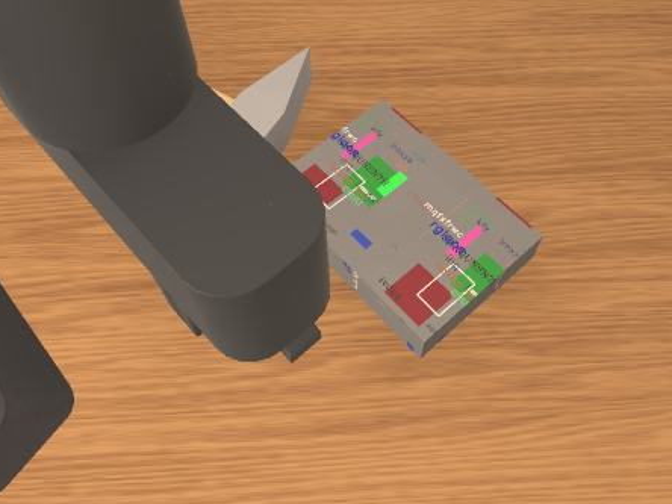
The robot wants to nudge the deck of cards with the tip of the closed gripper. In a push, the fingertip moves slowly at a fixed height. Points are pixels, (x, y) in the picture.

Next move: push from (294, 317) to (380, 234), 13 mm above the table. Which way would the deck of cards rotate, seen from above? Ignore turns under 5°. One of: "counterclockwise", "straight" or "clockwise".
straight
